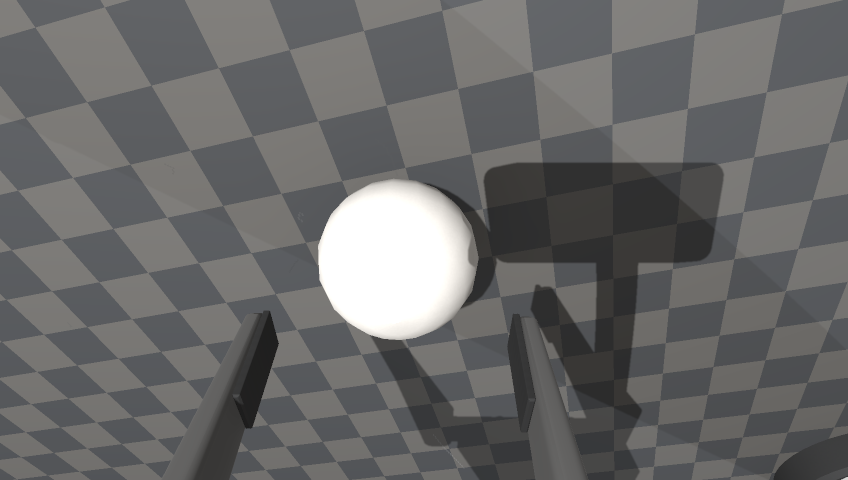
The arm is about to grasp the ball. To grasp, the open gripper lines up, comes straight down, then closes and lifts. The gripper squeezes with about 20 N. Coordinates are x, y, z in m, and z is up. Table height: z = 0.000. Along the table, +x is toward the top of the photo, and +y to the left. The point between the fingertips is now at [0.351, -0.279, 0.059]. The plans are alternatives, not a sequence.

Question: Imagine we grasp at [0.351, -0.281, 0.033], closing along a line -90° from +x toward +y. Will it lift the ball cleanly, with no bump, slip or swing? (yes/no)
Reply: yes

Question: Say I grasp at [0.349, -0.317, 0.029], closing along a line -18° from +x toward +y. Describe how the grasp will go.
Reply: The fingers miss it, and close on air.

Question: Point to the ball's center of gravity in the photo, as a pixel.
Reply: [398, 258]

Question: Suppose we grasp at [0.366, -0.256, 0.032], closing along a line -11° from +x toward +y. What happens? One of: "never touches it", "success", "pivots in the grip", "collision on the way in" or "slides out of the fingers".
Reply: slides out of the fingers

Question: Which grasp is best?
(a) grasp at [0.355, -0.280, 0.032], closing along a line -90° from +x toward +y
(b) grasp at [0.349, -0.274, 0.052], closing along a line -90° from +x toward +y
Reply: (a)

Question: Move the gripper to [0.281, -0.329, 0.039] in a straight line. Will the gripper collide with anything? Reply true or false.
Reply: false
